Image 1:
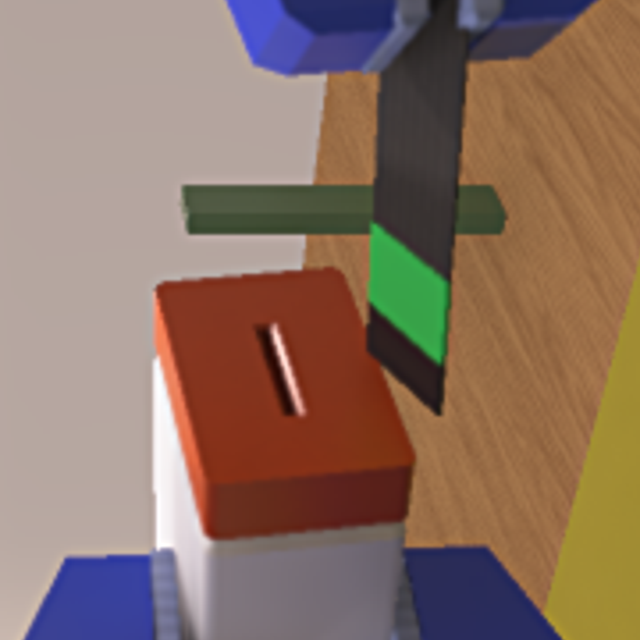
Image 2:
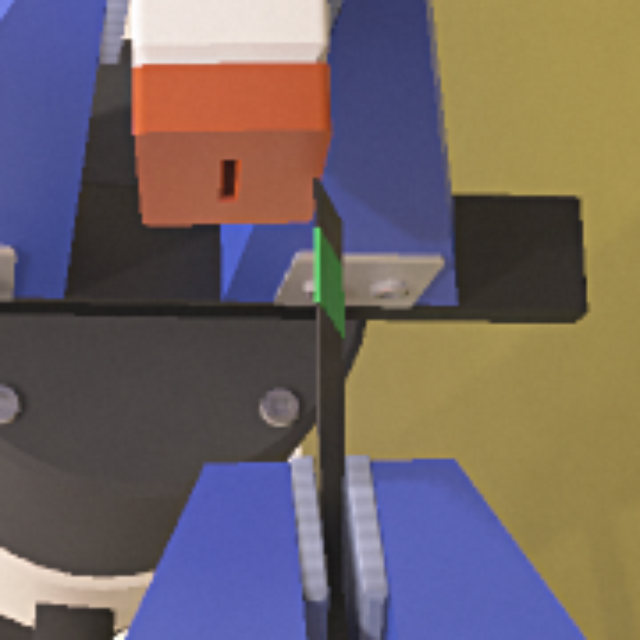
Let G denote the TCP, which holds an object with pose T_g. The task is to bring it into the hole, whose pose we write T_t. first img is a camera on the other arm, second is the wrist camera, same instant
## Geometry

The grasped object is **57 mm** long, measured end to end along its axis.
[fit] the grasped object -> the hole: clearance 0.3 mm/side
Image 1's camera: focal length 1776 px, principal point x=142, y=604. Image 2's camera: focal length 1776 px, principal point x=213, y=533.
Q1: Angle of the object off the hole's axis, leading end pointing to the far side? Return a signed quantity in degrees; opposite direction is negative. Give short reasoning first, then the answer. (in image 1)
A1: If it were straight, the object would be seen about 53° from end-on
It's seen about 58° from end-on
Its rear end leans 58 - 53 = 5° to the far side, so its leading end points to the near side
=> -5
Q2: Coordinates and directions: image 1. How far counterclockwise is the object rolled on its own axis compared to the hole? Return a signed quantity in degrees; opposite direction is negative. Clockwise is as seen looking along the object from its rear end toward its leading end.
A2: +16
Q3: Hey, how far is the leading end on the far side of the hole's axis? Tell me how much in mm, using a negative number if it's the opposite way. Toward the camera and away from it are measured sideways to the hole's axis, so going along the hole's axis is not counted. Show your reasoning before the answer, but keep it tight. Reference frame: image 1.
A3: Image 1: leading end at x=403, y=382, hole at x=278, y=367
Image 2: leading end at x=328, y=201, hole at x=229, y=181
Let g be the gap along the axis, d the offset away from image 1's camera, and s the offset to the right in image 1
s ≈ 8.6 mm
In image 1 it looks -0.6 mm out along the axis: 0.8 g + 0.6 d - 0.03 s = -0.6
In image 2 it looks 1.7 mm out along the axis: 0.95 g - 0.29 d + 0.09 s = 1.7
Solving: g = 0.6 mm, d = -1.3 mm
=> -1.3
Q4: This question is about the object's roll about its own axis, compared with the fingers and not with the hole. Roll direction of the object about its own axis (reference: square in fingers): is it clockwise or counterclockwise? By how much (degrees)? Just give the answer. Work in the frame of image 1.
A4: 16° counterclockwise
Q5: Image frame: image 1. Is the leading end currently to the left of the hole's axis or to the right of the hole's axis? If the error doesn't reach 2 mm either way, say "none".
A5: right
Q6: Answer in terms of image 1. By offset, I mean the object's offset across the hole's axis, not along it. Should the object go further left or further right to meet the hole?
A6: left
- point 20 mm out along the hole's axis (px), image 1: x=293, y=105
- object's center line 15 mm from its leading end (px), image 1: x=414, y=179
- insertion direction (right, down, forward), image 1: [0.01, 0.71, 0.70]
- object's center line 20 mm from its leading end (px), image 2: x=331, y=444
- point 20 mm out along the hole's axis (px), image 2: x=236, y=436
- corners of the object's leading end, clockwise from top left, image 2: x=313, y=178, x=318, y=177, x=343, y=222, x=338, y=222
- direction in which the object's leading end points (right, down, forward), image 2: [0.00, -0.98, 0.20]
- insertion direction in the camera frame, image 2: [-0.02, -0.99, 0.11]
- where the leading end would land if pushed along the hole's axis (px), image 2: x=328, y=193
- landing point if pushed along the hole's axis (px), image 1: x=402, y=389
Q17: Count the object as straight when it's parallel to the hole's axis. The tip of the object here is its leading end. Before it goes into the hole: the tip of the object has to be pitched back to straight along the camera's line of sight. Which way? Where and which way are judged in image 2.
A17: Toward the lens
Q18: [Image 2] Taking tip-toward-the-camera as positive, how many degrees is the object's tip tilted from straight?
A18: -5 degrees
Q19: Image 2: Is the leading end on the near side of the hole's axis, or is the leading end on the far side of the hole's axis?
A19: far side
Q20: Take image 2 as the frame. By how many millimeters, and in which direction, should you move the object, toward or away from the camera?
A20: 4.1 mm toward the camera
